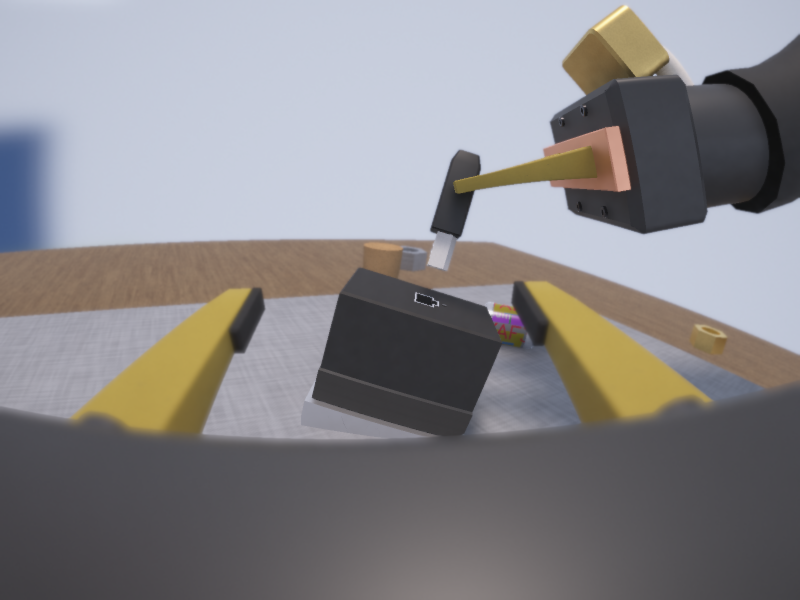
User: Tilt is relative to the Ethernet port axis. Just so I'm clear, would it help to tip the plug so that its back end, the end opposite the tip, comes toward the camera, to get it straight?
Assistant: Yes
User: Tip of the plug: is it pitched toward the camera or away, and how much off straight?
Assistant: Toward, 14°
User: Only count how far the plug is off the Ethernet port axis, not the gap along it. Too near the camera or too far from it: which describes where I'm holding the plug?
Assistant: Too far from it.
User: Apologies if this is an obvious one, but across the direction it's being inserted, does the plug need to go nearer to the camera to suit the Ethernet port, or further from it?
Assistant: nearer
